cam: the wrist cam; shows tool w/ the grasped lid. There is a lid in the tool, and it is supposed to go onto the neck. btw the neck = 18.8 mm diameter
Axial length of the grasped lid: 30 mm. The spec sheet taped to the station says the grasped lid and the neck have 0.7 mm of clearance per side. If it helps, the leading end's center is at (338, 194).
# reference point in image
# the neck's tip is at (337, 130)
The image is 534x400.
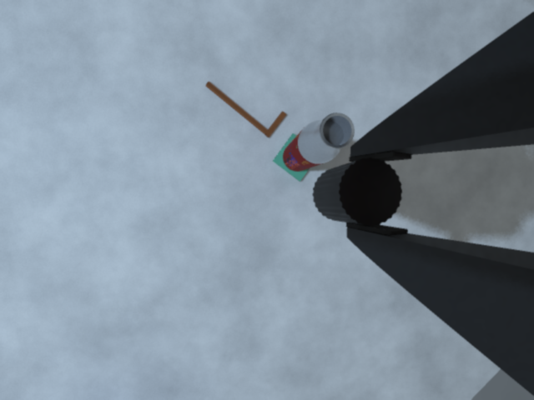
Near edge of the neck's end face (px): (320, 135)
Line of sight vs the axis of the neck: 21 degrees
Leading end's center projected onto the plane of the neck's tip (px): (329, 193)
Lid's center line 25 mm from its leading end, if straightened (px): (359, 195)
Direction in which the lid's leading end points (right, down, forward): [-0.16, 0.01, 0.99]
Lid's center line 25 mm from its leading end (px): (364, 192)
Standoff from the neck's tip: 0.0131 m
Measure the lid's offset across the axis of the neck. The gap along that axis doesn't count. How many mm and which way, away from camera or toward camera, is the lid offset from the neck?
13.4 mm toward the camera.
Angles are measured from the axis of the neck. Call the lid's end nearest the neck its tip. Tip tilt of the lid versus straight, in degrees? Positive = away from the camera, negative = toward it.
-6°
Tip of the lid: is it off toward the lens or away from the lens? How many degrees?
Toward the lens, 6°
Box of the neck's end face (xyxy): [319, 112, 354, 148]
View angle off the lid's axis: 24 degrees
